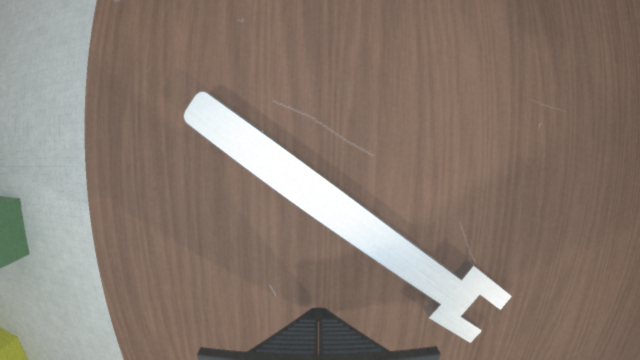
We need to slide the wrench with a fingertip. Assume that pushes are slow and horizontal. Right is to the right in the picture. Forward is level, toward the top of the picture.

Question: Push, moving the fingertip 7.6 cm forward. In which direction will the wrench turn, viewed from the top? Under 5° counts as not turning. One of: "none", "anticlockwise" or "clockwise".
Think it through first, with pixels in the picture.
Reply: The push goes from (318, 313) to (318, 168).
In the picture, it goes mostly up.
The center of mass is at (376, 237).
The push's line passes left of the center of mass.
Pushing up, left of the center of mass, turns it clockwise.
Answer: clockwise

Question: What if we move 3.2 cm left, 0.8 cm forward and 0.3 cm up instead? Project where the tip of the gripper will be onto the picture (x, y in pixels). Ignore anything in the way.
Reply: (255, 301)
